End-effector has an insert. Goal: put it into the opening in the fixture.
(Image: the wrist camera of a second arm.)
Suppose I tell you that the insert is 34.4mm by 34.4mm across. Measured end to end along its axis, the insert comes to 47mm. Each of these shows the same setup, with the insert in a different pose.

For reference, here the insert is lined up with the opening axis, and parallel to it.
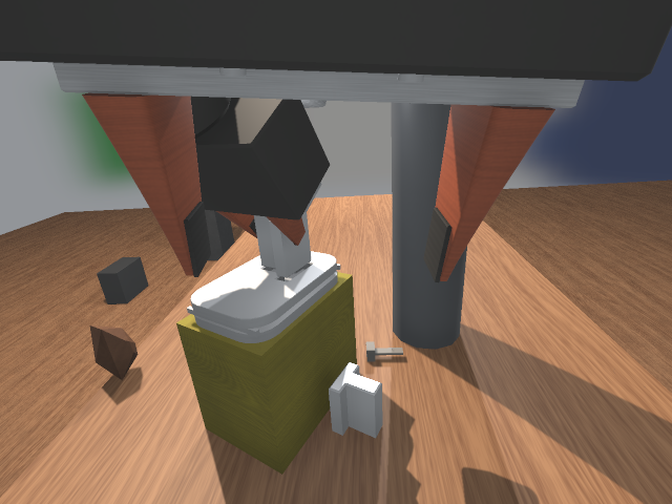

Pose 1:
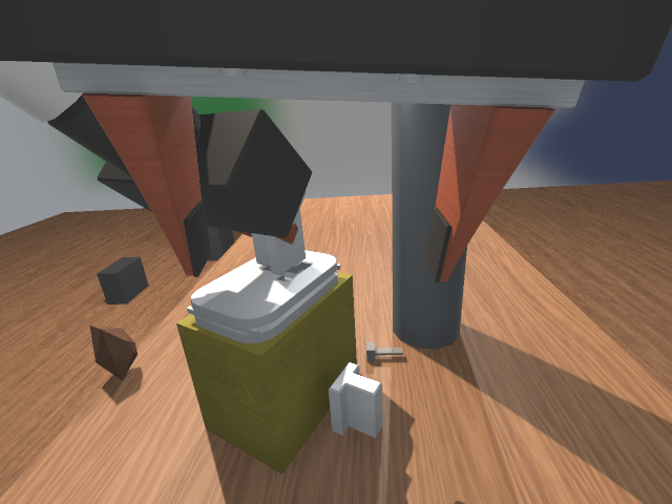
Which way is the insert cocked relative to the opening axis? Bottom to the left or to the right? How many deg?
Right, 1°
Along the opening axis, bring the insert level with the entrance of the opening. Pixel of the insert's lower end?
(278, 266)
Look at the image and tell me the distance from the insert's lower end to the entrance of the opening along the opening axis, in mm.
2.3 mm

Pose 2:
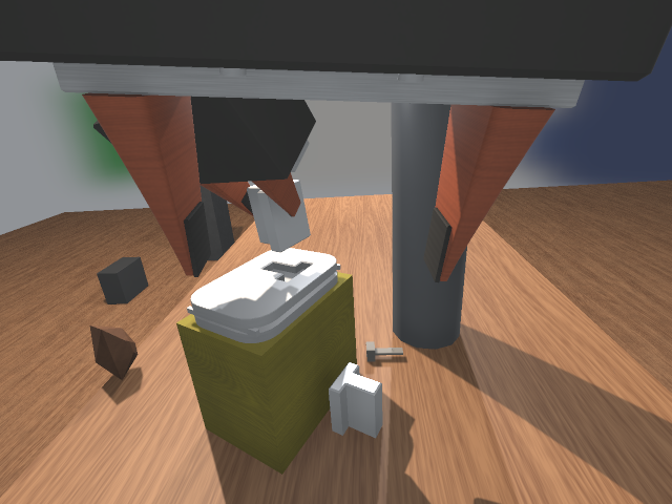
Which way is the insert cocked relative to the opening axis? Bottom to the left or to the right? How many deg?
Right, 5°
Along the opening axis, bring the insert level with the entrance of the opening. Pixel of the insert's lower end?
(284, 269)
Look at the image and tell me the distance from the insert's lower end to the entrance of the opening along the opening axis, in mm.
24.4 mm

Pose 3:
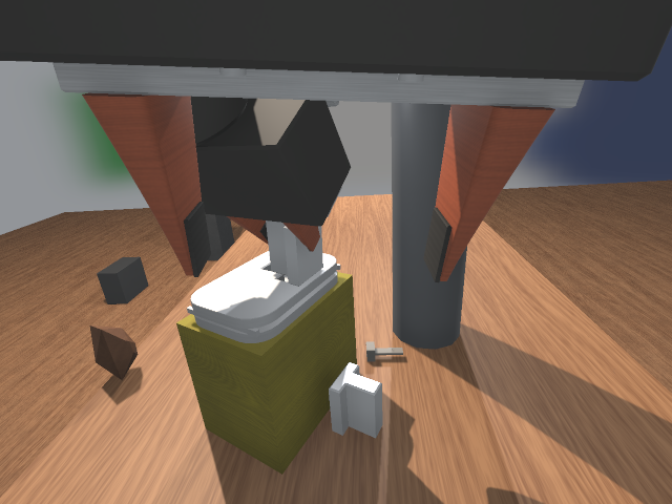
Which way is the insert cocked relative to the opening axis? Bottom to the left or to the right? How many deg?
Left, 2°
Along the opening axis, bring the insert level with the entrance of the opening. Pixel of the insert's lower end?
(294, 274)
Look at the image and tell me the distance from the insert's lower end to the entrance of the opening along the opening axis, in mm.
1.0 mm

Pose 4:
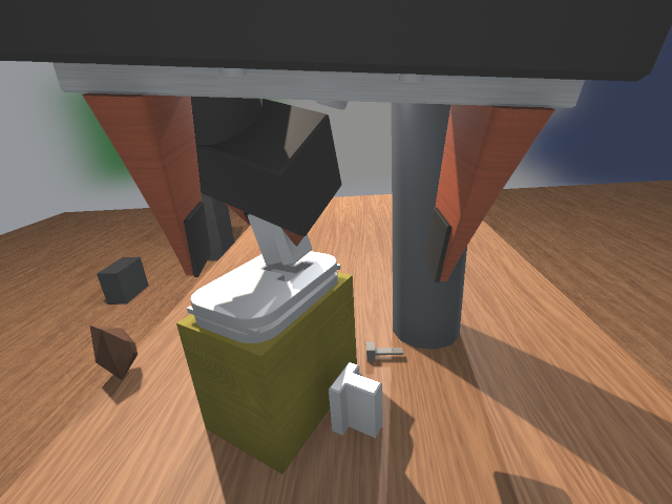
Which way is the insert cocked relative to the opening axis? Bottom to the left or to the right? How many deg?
Right, 12°
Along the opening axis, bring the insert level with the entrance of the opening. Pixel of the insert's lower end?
(287, 265)
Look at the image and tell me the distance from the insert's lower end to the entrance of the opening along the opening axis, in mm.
4.7 mm

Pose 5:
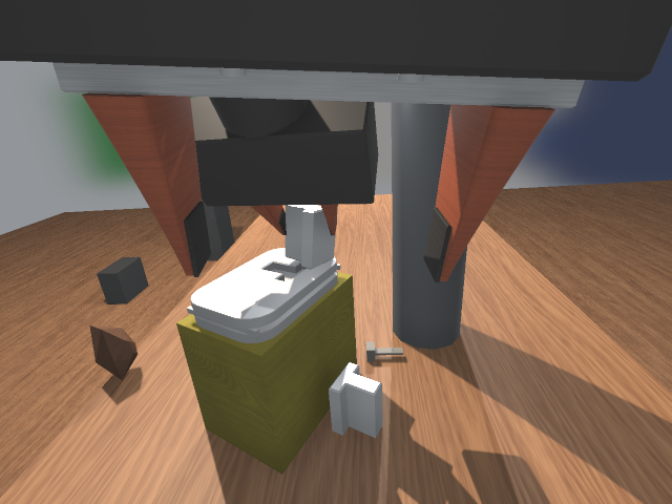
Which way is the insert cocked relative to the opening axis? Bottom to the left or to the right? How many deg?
Left, 8°
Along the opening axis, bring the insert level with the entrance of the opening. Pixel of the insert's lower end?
(306, 263)
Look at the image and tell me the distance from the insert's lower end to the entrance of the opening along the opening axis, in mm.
3.3 mm

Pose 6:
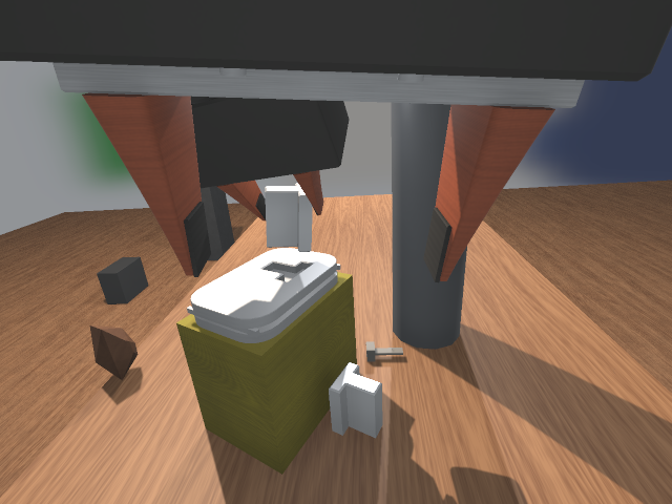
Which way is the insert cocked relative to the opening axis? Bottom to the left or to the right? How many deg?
Left, 6°
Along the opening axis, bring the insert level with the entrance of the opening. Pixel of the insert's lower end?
(290, 266)
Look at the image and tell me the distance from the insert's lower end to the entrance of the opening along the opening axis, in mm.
20.2 mm
